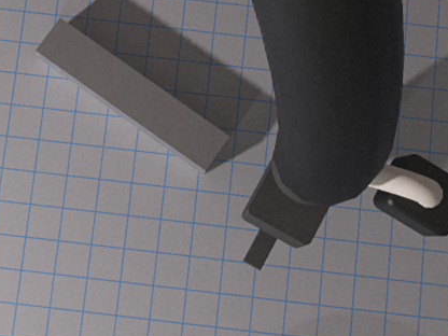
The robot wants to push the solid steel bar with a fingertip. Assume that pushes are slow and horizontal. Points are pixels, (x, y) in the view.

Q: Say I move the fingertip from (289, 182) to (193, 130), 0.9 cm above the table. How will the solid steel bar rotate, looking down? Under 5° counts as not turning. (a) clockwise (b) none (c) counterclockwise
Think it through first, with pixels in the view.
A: In the view, it goes mostly left.
The center of mass is at (132, 96).
The push's line passes through the center of mass.
Pushing left, through the center of mass, slides it with almost no turn.
Answer: b
